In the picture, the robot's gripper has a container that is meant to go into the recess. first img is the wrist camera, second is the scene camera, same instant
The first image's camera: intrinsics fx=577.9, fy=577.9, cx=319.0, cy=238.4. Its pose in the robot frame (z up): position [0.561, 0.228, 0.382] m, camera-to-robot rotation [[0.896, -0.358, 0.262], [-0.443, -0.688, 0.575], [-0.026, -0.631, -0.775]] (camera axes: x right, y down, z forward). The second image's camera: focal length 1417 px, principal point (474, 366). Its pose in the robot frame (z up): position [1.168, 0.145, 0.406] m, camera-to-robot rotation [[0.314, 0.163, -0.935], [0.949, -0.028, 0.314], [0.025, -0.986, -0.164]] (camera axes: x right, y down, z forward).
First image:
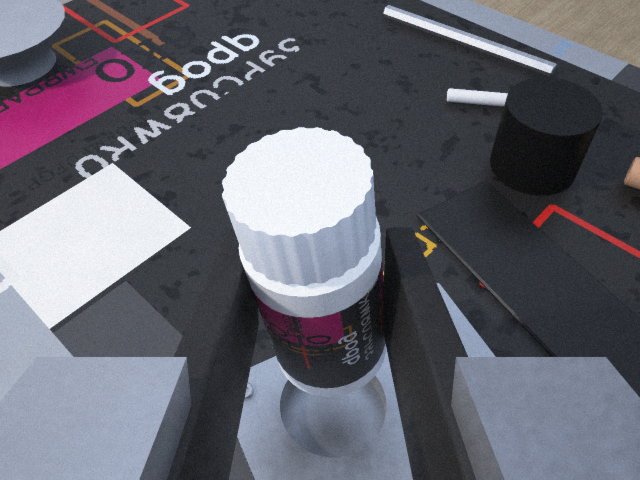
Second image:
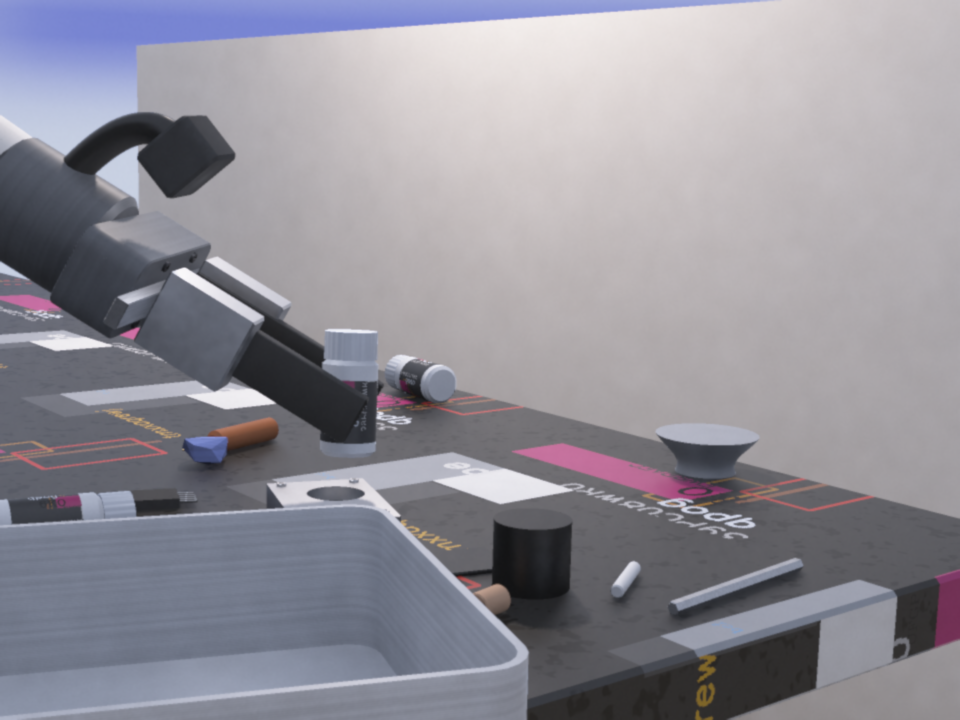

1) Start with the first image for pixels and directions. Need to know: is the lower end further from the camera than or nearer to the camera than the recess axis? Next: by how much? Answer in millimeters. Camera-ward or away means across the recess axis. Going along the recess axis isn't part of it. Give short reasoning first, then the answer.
The first image: lower end at (331, 349), recess at (333, 403)
The second image: lower end at (347, 454), recess at (335, 493)
Let g be the gap along the axis, d the offset away from the first image's camera, and s the offset to the right in the first image
s ≈ 0.0 mm
In the first image it looks 11.5 mm out along the axis: 0.39 g + 0.92 d = 11.5
In the second image it looks 16.7 mm out along the axis: 0.97 g - 0.06 d - 0.25 s = 16.7
Solving: g = 17.5 mm, d = 5.1 mm
So: 5.1 mm further
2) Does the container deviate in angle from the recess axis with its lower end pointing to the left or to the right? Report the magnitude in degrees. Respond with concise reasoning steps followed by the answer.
Lower end at (331, 349)
50 mm back along its center line: (299, 191)
If it were straight, that would be at (329, 190)
The difference has a component of 29.5 px to the left
At about 6.55 px/mm, that's 29.5 / 6.55 = 4.5 mm
Its upper end leans asin(4.5 / 50) = 5° that way, so its lower end points to the right
So: 5° right
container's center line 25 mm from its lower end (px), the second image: (349, 396)
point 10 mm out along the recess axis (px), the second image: (336, 470)
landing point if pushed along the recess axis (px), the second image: (347, 494)
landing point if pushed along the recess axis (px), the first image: (332, 383)
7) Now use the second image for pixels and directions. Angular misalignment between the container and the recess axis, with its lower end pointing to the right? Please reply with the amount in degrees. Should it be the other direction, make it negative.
-1
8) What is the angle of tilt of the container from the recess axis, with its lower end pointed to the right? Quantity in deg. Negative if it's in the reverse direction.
-1
